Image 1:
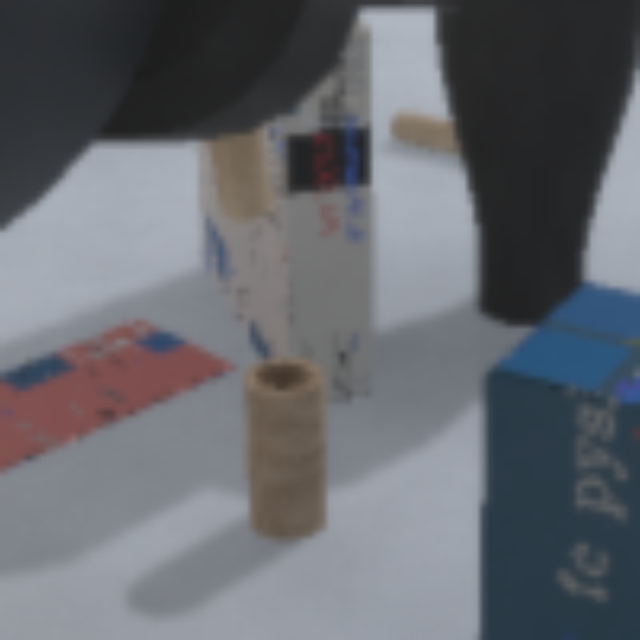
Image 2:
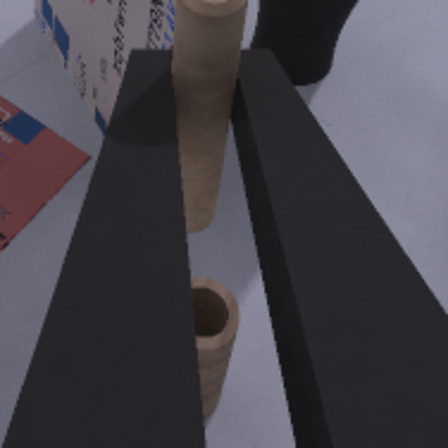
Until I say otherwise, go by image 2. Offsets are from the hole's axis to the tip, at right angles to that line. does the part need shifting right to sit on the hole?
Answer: yes
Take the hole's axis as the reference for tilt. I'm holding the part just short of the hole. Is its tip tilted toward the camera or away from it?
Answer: Away from the camera.
